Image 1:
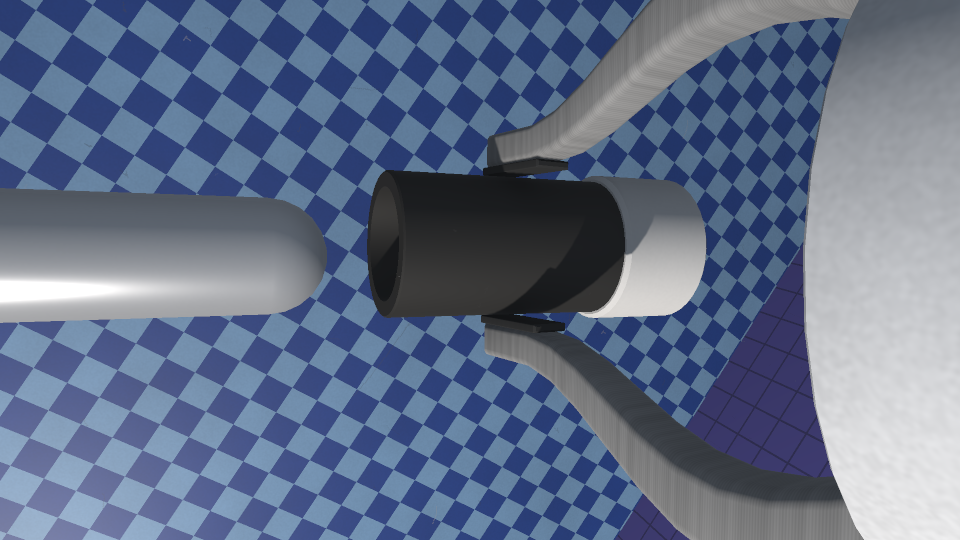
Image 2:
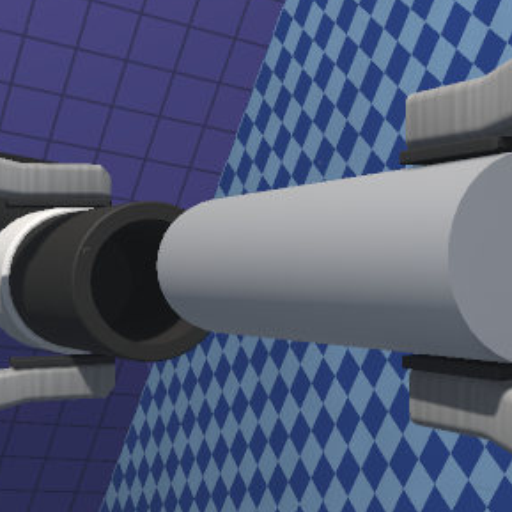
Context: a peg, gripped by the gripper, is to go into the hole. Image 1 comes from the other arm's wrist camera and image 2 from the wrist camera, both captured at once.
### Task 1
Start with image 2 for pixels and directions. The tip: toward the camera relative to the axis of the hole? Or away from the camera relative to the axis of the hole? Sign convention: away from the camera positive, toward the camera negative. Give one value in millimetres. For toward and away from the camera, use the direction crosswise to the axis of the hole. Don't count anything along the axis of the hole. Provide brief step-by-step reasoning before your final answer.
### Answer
Image 2: tip at (201, 266), hole at (152, 281)
Image 1: tip at (325, 256), hole at (383, 244)
Let g be the gap along the axis, d the offset away from image 2's camera, and s the offset downward in image 2
s ≈ -2.9 mm
In image 2 it looks 9.1 mm out along the axis: 0.33 g + 0.94 d + 0.02 s = 9.1
In image 1 it looks 12.6 mm out along the axis: 0.97 g + 0.25 d = 12.6
Solving: g = 11.5 mm, d = 5.7 mm
=> 5.7
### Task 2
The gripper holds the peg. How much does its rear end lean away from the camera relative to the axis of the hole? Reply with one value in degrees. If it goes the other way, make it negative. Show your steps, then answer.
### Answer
If it were straight, the peg would be seen about 22° from end-on
It's seen about 21° from end-on
Its rear end leans 22 - 21 = 1° toward the camera, so its tip points away from the camera
=> -1
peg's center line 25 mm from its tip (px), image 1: (201, 255)
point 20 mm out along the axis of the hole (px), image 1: (288, 242)
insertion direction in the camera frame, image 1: [0.92, 0.00, 0.38]
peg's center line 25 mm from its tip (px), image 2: (253, 265)
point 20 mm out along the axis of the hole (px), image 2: (189, 282)
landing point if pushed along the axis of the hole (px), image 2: (180, 266)
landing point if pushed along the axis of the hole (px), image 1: (377, 256)
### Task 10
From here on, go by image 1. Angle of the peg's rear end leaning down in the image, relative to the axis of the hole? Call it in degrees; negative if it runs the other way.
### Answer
0
